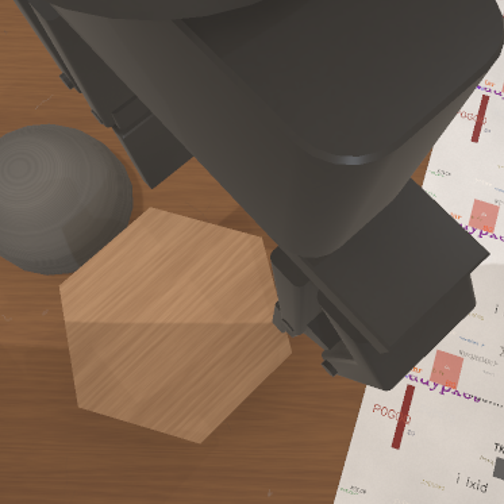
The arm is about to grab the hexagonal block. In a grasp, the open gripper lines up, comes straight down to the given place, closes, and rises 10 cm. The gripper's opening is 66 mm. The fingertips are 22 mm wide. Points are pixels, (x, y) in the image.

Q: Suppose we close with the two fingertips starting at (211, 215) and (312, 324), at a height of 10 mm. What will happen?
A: It slips out as the fingers close.
